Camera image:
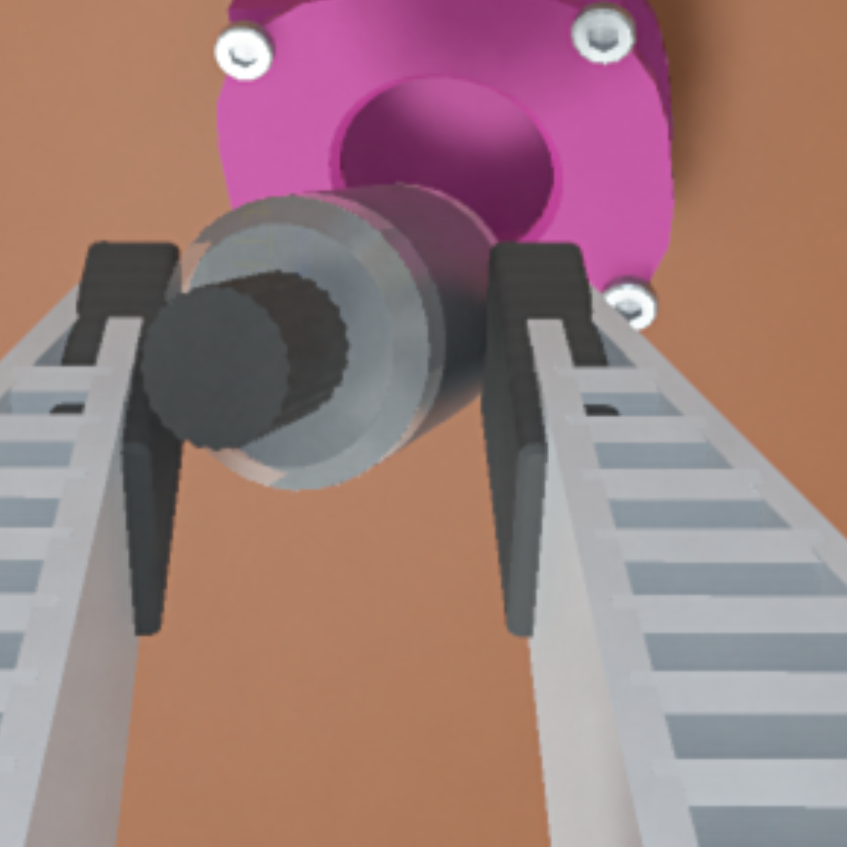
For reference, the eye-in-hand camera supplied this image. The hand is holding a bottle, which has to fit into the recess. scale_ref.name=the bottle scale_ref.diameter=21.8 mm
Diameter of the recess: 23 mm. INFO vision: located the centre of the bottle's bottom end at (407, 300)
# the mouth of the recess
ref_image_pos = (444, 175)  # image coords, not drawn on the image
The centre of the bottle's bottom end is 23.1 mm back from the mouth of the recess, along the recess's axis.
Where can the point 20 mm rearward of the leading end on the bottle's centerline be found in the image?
(335, 325)

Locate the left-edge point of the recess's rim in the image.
(339, 151)

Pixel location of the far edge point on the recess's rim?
(425, 260)

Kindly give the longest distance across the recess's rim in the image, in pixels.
216

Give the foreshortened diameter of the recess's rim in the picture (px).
178

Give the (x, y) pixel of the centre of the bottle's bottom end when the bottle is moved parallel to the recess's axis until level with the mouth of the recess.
(437, 164)

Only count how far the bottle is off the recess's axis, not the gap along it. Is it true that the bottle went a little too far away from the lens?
No

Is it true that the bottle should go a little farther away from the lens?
Yes

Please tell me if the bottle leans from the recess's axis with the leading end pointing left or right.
right

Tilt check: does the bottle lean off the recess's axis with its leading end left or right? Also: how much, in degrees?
15° right

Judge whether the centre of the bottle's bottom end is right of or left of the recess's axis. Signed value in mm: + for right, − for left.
-1.0

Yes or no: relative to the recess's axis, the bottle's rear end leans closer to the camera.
yes

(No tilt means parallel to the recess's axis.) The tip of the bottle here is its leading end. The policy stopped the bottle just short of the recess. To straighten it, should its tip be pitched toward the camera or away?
Its tip should be pitched toward the camera.
